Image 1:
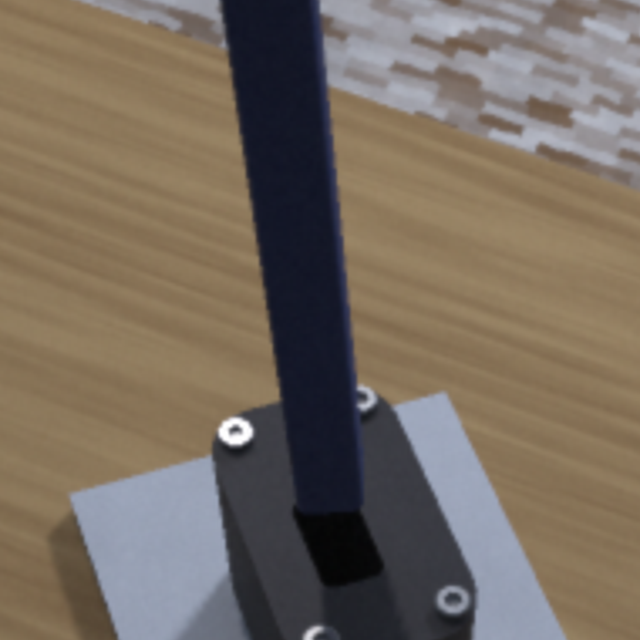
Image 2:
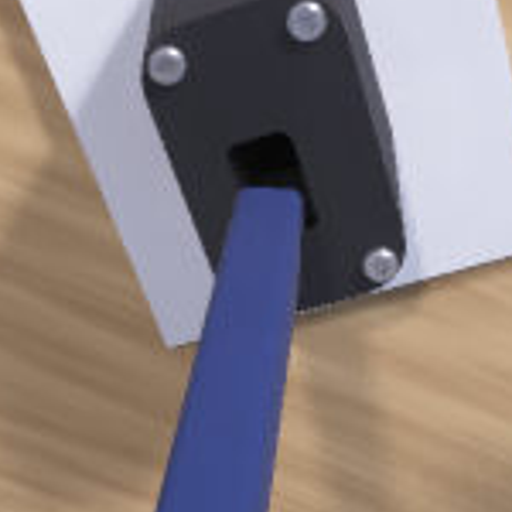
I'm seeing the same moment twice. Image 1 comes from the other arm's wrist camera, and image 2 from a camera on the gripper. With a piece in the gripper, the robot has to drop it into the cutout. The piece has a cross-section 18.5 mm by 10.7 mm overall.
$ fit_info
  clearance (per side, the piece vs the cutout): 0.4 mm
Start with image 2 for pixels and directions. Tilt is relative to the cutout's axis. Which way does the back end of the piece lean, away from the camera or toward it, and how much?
Toward the camera, 9 degrees.

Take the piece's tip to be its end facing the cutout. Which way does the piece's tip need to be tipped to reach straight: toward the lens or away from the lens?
Toward the lens, by 9°.

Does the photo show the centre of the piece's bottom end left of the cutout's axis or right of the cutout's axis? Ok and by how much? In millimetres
left, 0.8 mm

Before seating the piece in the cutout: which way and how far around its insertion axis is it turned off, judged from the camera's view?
clockwise 19°

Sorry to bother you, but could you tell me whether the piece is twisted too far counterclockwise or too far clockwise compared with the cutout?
Clockwise

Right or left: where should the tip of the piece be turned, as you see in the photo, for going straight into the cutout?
left

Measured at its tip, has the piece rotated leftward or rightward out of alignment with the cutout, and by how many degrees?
Rightward, 4°
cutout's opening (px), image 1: (337, 538)
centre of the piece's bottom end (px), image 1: (330, 471)
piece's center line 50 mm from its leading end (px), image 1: (295, 196)
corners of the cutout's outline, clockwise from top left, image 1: (288, 504), (350, 486), (388, 572), (324, 591)
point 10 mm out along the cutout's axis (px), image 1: (336, 502)
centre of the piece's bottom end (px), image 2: (267, 243)
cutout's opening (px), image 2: (273, 188)
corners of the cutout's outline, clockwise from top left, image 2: (223, 147), (288, 128), (321, 227), (258, 244)
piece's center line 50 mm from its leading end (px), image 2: (242, 377)
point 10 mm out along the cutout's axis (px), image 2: (272, 216)
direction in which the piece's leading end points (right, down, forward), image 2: [0.10, -0.52, 0.85]
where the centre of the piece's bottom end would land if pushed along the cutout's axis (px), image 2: (268, 189)
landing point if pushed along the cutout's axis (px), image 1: (333, 539)
